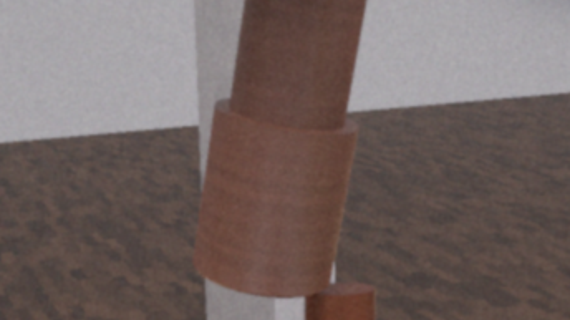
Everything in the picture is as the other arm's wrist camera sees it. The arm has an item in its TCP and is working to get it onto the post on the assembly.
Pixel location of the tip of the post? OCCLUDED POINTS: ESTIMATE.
(339, 288)

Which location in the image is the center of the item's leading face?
(261, 272)

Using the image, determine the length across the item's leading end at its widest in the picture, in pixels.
139

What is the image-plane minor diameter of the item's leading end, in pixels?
48

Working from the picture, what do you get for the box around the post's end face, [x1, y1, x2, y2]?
[303, 282, 374, 294]

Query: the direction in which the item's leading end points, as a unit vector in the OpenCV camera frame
[-0.17, 0.94, 0.31]

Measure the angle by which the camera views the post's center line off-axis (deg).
80

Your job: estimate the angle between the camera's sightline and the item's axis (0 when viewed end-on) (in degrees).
70

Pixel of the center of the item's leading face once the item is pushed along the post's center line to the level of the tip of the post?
(262, 290)

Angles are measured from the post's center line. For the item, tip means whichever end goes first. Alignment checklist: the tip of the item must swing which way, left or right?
right

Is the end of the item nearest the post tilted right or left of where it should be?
left

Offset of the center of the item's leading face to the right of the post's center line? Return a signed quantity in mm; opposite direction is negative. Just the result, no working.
-6.9

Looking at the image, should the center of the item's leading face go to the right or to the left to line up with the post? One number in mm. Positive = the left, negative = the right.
-6.9

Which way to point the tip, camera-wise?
Toward the camera.

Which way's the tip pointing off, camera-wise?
Away from the camera.

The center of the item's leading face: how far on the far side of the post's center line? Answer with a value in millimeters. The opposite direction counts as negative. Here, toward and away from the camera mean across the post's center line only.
-0.3
